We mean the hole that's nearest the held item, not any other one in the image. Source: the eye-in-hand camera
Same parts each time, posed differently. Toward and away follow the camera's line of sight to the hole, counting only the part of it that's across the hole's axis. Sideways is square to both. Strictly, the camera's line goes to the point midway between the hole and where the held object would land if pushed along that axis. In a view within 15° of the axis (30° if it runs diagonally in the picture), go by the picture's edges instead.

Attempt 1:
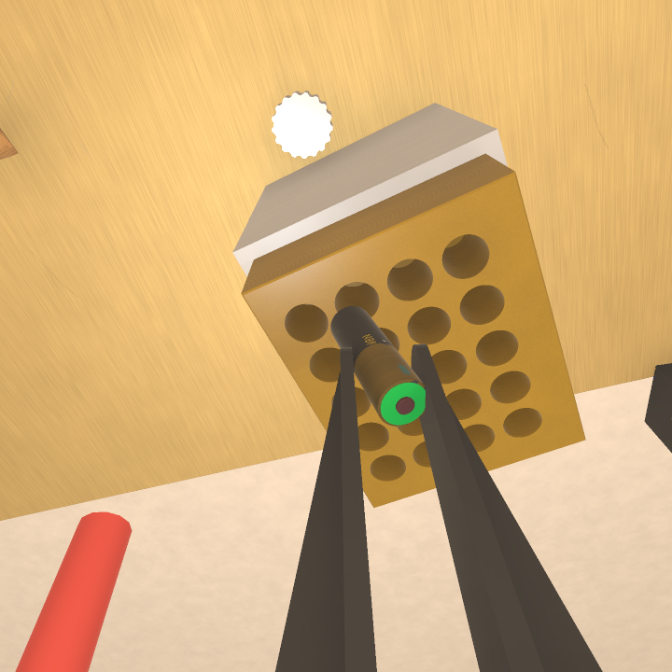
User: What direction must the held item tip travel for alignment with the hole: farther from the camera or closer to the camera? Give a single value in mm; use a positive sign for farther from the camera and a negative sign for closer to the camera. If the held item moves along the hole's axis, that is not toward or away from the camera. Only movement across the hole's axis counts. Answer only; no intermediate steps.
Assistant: -0.1

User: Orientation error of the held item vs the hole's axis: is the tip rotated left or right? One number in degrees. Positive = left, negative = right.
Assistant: +14

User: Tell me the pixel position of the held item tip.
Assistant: [350, 324]

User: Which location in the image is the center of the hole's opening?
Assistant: [357, 302]

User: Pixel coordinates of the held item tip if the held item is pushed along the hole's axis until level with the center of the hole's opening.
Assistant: [348, 303]

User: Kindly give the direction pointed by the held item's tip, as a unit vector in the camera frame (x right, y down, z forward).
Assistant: [-0.25, -0.43, 0.87]

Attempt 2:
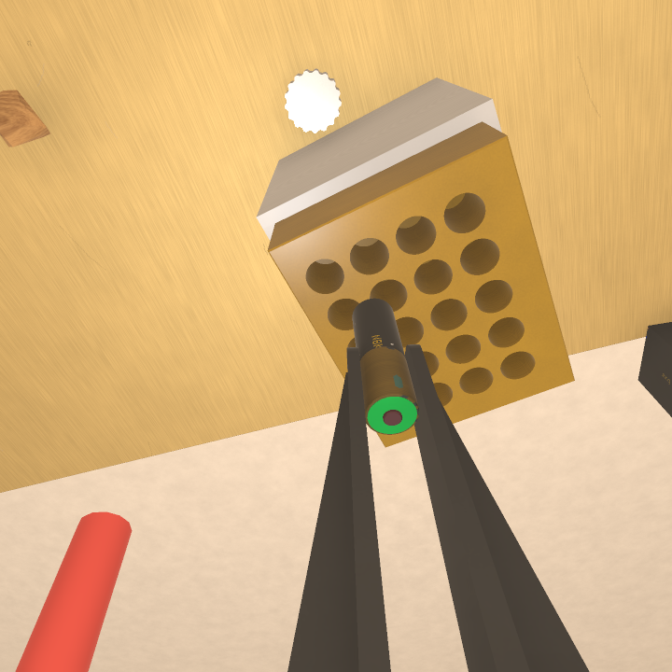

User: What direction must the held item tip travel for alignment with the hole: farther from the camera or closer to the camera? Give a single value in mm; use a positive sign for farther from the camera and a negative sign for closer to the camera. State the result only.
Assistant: -1.5

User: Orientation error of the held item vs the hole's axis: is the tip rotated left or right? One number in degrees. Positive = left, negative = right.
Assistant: +1

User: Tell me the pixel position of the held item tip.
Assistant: [372, 315]

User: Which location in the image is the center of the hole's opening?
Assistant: [369, 256]

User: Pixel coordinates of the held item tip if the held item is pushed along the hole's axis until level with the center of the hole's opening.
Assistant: [364, 261]

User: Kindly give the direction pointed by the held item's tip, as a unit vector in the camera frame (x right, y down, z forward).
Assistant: [-0.04, -0.55, 0.83]

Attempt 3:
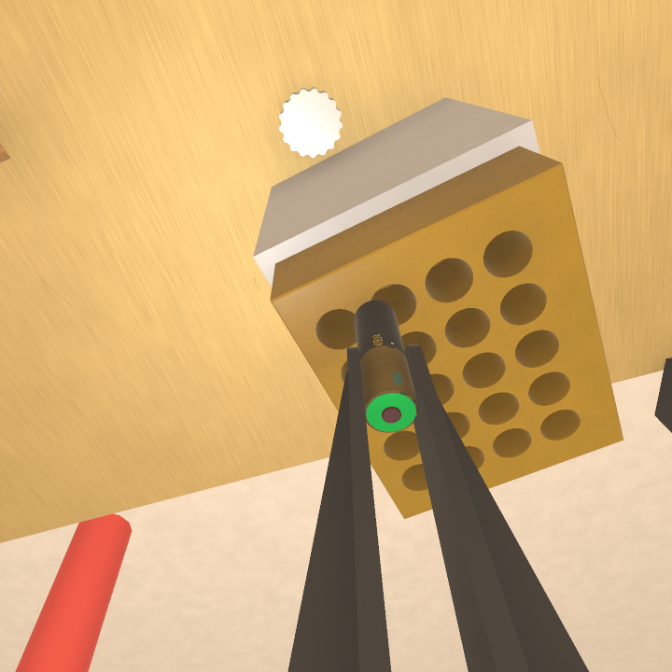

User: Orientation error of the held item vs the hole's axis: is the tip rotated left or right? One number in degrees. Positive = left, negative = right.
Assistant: -3

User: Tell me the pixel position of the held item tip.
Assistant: [375, 317]

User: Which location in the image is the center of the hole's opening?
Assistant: [393, 305]

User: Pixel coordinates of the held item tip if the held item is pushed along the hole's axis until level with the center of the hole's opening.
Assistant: [373, 310]

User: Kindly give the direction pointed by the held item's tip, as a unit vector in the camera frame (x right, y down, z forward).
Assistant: [-0.01, -0.52, 0.85]

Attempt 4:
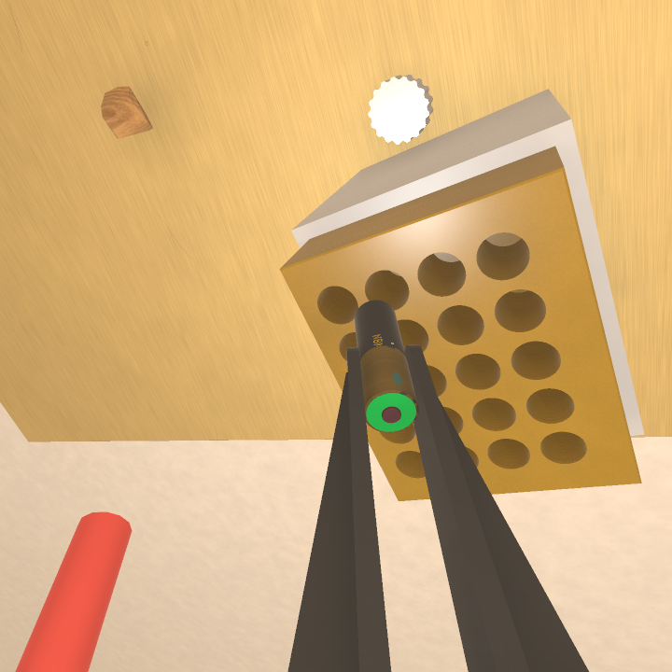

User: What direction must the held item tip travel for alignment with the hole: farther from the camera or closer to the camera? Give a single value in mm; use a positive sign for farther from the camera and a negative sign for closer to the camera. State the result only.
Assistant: -2.0

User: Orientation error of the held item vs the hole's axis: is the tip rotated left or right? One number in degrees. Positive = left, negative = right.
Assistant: +17

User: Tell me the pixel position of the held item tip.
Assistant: [375, 317]

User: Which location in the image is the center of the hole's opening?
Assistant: [386, 291]

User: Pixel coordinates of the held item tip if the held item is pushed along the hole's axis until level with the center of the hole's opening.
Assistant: [385, 295]

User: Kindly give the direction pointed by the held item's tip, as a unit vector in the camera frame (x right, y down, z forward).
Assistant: [-0.01, -0.52, 0.85]

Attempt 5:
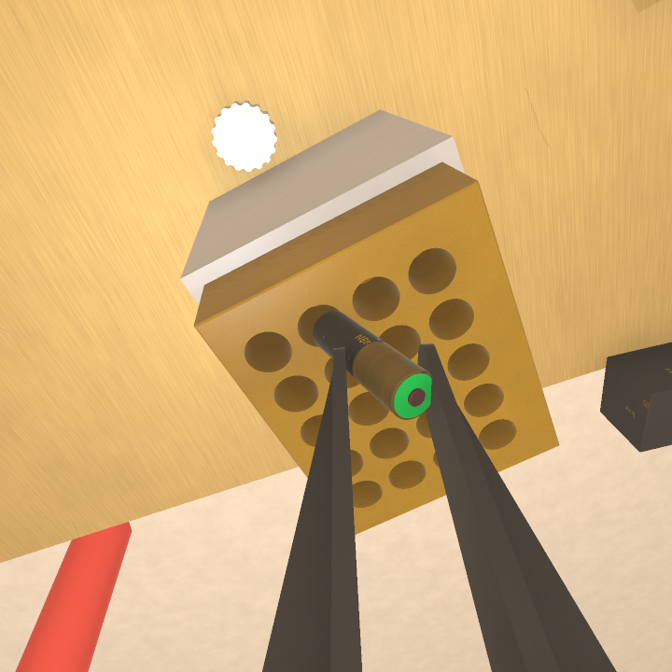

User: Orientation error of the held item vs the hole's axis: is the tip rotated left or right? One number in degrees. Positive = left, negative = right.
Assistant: +19

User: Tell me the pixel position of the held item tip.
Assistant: [331, 330]

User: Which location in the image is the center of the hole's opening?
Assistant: [321, 326]

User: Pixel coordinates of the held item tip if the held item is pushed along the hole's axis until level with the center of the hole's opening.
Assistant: [329, 325]

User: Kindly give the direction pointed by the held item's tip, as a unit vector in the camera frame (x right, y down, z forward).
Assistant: [-0.44, -0.35, 0.82]
